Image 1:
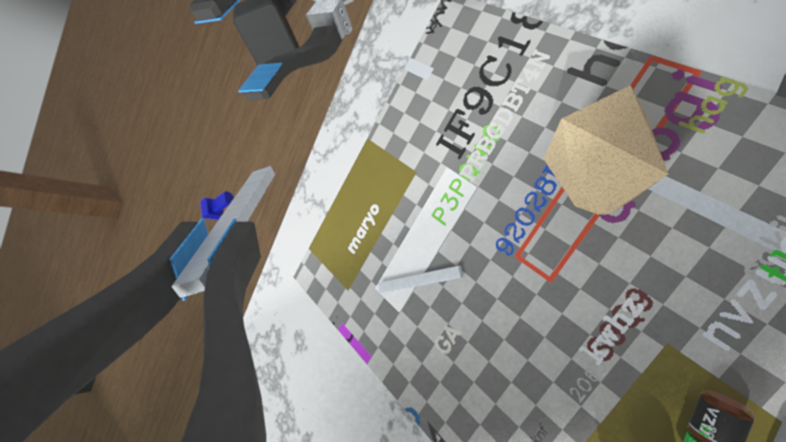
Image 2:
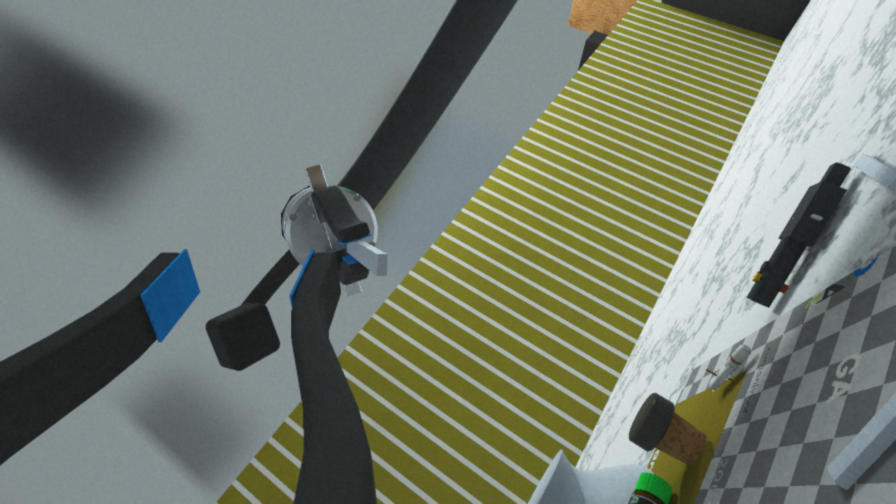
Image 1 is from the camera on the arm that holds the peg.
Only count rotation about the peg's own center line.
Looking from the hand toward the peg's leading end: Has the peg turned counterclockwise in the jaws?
yes

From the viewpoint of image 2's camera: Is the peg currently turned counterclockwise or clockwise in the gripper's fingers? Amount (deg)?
19° clockwise

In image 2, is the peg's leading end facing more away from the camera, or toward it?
toward

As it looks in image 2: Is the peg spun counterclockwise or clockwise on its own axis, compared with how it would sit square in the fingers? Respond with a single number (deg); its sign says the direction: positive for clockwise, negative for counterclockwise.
19
